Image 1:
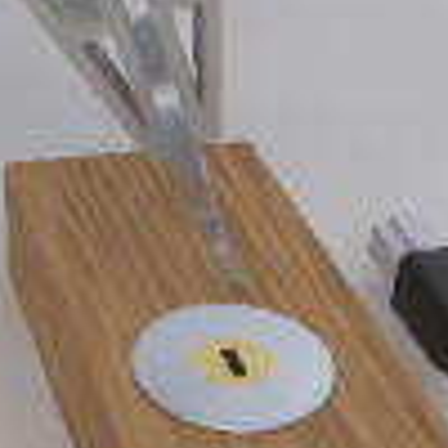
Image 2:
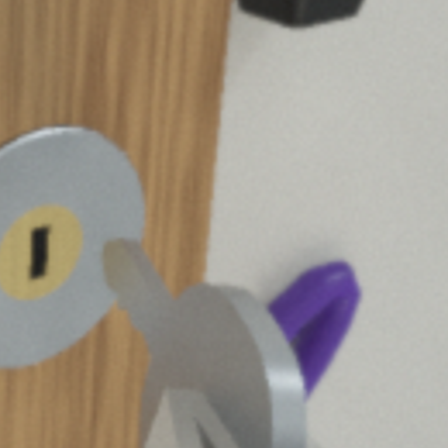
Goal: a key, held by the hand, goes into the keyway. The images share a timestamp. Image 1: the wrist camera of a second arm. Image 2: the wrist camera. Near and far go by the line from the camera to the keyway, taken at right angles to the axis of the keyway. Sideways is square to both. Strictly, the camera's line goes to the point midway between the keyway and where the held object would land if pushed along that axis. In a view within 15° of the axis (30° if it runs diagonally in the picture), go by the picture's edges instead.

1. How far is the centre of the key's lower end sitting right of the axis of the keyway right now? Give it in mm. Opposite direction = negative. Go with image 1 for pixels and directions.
-1.7
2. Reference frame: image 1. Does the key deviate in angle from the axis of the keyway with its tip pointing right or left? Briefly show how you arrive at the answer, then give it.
Tip at (232, 278)
30 mm back along its center line: (178, 125)
If it were straight, that would be at (252, 92)
The difference has a component of 69.3 px left
At about 7.49 px/mm, that's 69.3 / 7.49 = 9.3 mm
Its back end leans asin(9.3 / 30) = 18° that way, so its tip points right
=> Right
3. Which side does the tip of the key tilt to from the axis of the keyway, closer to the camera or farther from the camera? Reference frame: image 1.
Farther
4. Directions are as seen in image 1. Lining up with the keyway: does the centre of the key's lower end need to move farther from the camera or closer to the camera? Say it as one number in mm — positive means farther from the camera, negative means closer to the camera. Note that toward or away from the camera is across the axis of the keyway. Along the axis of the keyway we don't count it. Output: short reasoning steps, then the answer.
Image 1: tip at (232, 278), keyway at (233, 362)
Image 2: tip at (112, 249), keyway at (39, 252)
Let g be the gap along the axis, d the offset away from image 1's camera, and s the offset to the right in image 1
s ≈ -1.7 mm
In image 1 it looks 12.5 mm out along the axis: 0.8 g + 0.61 d = 12.5
In image 2 it looks -4.6 mm across the axis (down is positive): -0.96 d - 0.28 s = -4.6
Solving: g = 11.6 mm, d = 5.3 mm
=> -5.3
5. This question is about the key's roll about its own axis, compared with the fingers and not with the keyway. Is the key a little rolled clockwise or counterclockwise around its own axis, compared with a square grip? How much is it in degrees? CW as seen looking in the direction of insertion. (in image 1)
0°
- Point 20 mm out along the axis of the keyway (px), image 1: (246, 251)
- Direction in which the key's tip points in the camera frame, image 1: [0.26, 0.57, 0.78]
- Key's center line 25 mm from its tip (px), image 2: (192, 386)
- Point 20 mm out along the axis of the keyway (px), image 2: (157, 326)
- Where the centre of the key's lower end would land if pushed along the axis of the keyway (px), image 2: (45, 209)
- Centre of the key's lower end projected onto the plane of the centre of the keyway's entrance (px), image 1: (225, 340)
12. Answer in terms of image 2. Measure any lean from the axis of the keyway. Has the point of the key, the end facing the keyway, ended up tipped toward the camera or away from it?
Away from it
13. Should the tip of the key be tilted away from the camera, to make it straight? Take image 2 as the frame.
No
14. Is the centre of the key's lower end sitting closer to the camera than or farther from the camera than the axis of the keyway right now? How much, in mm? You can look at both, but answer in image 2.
Closer, 3.0 mm
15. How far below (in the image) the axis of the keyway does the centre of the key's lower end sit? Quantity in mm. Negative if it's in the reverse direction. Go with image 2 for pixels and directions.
-4.7
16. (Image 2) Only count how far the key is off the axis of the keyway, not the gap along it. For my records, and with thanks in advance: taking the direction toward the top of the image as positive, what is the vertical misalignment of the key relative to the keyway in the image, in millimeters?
+4.7 mm
